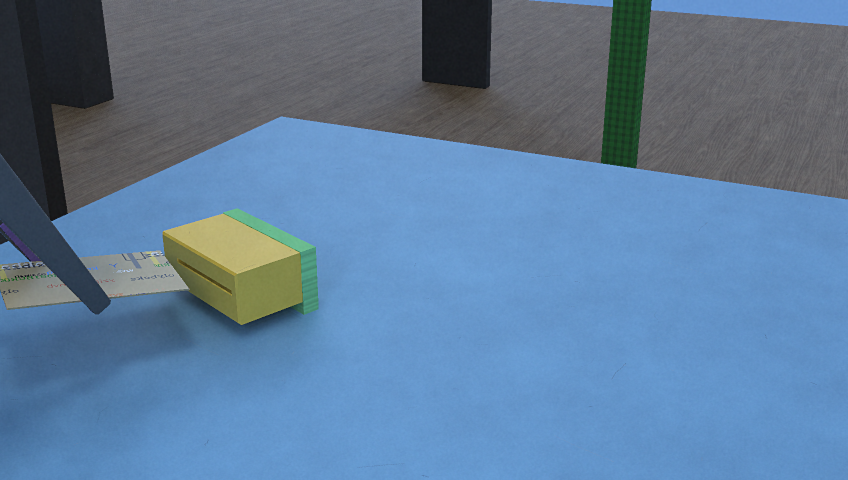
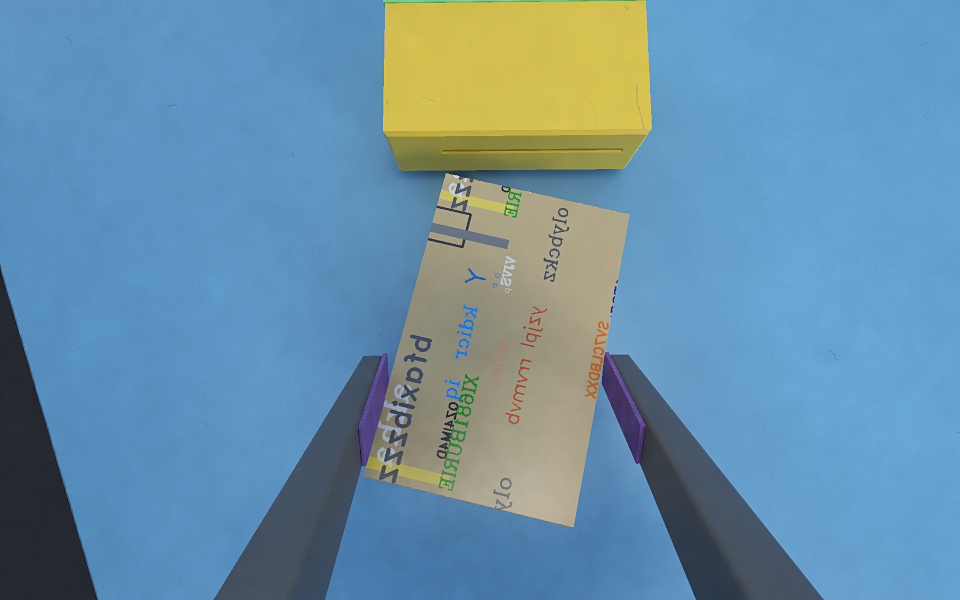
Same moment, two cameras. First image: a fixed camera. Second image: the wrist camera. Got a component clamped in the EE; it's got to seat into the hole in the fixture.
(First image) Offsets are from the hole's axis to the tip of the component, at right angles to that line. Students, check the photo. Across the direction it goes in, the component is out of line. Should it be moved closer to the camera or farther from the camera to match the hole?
Farther
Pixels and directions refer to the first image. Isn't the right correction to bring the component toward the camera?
No
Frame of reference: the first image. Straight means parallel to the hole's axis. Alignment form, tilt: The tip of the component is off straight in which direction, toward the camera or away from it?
The tip is off straight by 8.9° toward the camera.
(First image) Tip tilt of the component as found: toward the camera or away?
As found, the tip is tilted 8.9° toward the camera.
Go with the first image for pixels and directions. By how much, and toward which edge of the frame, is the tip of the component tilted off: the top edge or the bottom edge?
12.2° toward the bottom edge
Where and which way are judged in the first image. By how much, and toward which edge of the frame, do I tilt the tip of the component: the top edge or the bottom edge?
12.2° toward the top edge
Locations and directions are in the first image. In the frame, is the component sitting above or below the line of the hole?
Above
